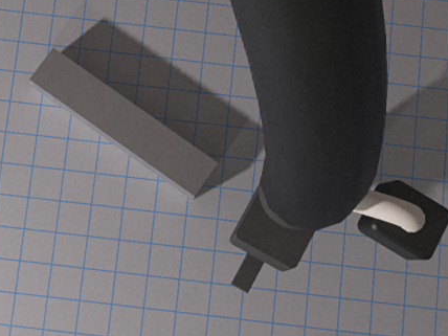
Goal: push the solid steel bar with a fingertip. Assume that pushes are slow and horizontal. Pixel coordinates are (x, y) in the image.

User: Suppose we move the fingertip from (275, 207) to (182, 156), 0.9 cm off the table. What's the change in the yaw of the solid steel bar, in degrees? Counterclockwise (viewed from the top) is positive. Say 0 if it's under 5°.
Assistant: 0
